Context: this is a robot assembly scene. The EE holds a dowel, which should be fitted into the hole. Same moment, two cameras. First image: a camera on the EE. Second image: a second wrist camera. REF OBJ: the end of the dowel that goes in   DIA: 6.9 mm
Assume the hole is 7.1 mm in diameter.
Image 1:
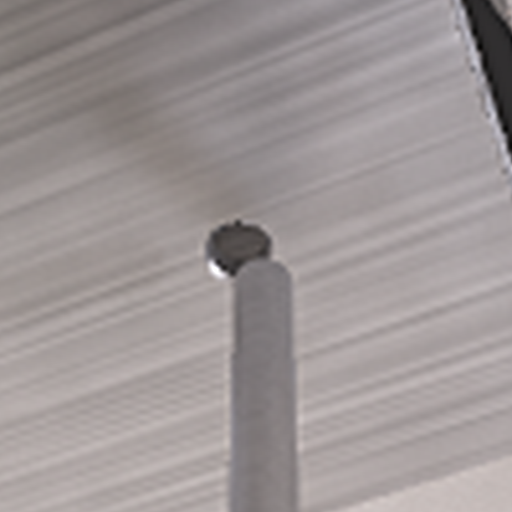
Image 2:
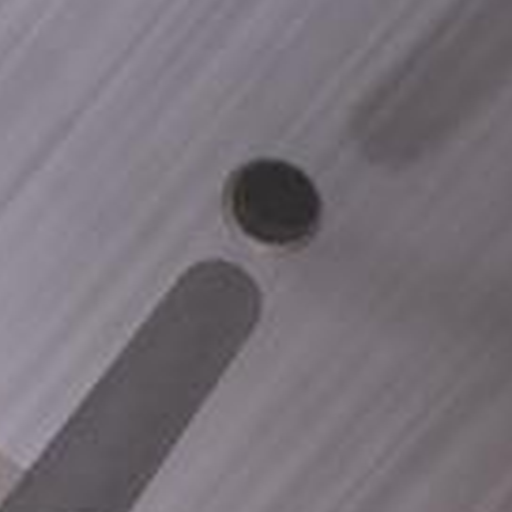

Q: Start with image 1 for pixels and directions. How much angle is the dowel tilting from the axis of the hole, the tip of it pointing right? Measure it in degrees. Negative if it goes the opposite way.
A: 0
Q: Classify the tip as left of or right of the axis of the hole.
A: right
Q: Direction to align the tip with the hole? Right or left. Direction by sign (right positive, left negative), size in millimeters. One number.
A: -2.9
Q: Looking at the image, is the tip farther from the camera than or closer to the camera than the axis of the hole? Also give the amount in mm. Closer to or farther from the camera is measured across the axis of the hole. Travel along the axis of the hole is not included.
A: closer, 2.5 mm
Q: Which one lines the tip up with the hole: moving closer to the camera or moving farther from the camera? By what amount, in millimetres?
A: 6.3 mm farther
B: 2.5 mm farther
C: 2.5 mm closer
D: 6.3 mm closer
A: B
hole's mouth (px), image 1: [239, 253]
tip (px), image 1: [263, 285]
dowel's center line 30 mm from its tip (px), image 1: [263, 443]
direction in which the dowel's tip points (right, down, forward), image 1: [0.00, -0.70, 0.71]
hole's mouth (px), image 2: [272, 206]
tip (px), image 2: [218, 301]
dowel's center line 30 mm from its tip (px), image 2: [93, 472]
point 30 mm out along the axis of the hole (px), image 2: [163, 354]
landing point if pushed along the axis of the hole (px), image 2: [257, 247]
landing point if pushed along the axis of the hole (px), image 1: [263, 234]
